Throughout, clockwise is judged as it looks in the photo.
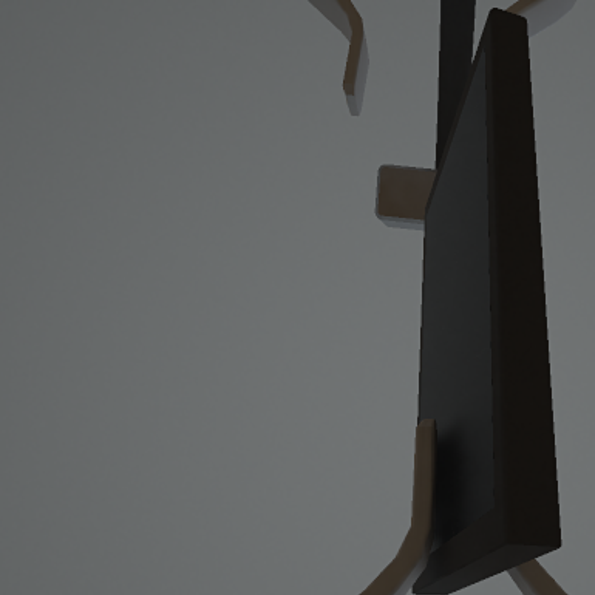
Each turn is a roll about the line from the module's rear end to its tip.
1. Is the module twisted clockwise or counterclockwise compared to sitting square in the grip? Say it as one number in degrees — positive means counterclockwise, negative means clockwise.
-17
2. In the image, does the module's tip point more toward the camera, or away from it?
Away
